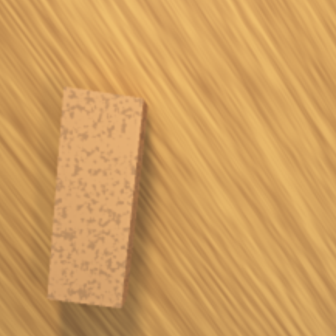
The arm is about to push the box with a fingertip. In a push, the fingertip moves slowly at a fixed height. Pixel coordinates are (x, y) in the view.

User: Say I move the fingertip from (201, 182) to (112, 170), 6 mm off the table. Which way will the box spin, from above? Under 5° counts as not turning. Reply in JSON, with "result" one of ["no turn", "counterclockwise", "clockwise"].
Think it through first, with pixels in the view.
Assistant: In the view, it goes mostly left.
The center of mass is at (98, 201).
The push's line passes above the center of mass.
Pushing left, above the center of mass, turns it counterclockwise.
Answer: {"result": "counterclockwise"}
